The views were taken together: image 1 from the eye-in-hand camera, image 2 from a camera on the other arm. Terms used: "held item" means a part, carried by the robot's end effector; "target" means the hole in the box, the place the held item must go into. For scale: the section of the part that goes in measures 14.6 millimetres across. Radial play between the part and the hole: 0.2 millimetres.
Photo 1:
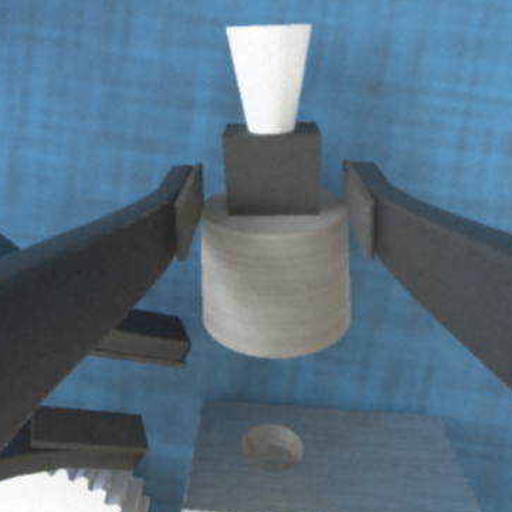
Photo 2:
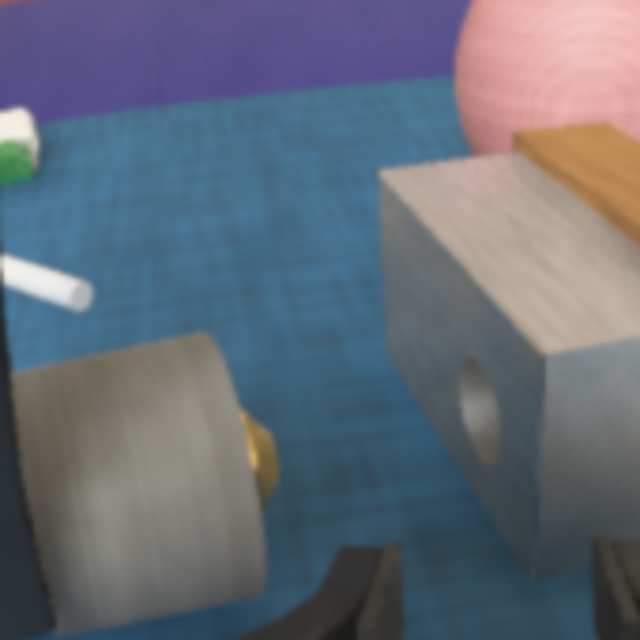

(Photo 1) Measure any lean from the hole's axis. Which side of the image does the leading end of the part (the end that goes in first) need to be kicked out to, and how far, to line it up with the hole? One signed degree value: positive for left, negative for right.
4°

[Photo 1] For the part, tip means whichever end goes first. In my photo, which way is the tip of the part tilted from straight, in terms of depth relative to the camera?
Away from the camera
